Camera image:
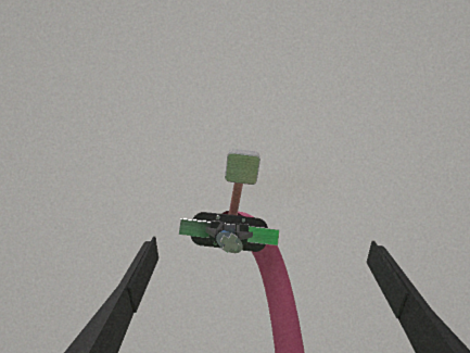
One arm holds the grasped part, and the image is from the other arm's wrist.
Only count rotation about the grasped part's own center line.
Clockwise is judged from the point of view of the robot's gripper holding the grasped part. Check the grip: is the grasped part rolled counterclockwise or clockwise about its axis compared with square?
Counterclockwise

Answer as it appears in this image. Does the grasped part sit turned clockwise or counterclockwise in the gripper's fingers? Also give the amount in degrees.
Clockwise, 25°
